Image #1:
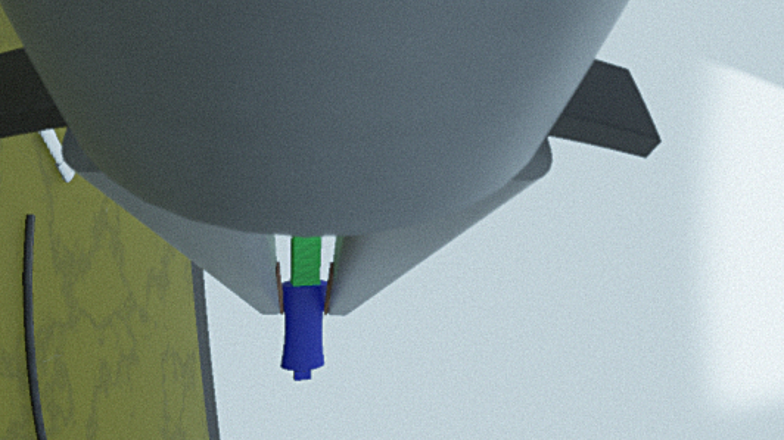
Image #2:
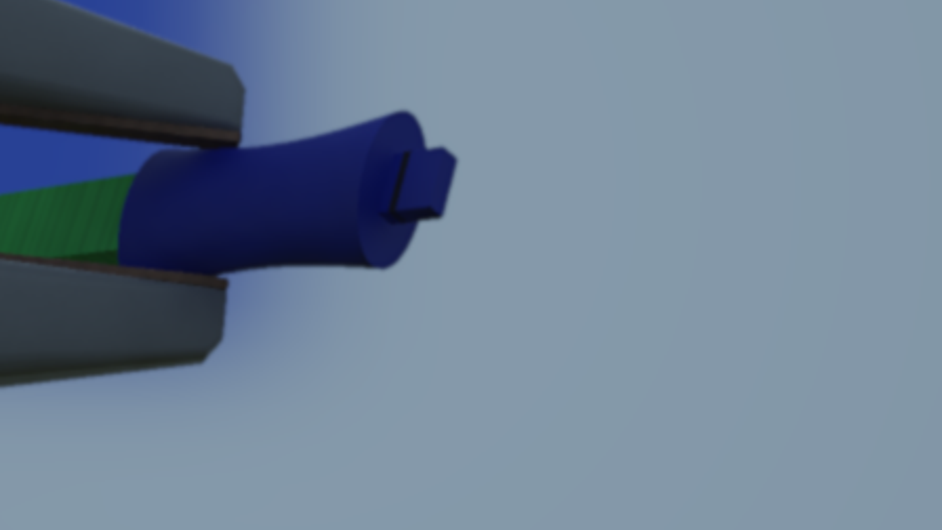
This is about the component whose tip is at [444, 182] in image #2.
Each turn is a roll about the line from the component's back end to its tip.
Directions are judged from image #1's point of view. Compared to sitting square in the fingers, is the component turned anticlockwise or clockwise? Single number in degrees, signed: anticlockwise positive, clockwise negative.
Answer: +15
